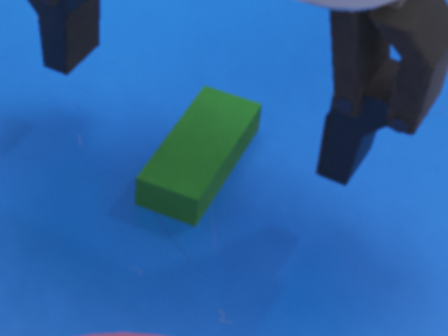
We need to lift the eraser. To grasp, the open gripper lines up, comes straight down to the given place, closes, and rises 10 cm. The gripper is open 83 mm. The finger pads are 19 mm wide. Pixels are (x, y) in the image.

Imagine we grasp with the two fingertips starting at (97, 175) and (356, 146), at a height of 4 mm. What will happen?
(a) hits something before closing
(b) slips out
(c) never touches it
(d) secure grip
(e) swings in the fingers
d
